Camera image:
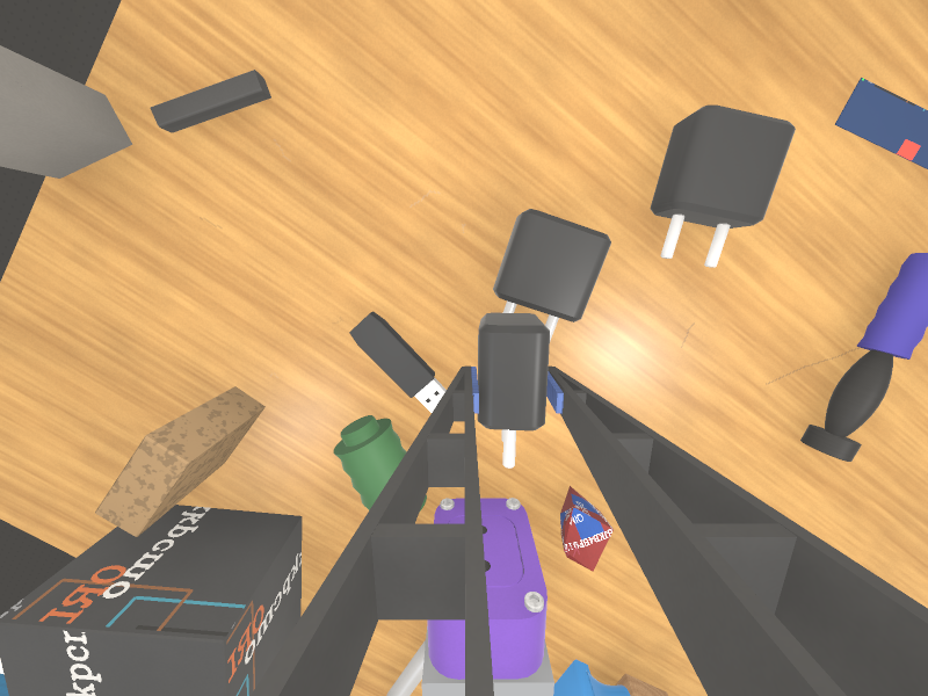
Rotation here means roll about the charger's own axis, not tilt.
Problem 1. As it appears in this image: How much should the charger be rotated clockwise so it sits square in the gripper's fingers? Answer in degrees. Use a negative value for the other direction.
-4.6
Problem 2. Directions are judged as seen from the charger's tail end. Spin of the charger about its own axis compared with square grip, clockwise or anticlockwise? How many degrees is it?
4.6° clockwise
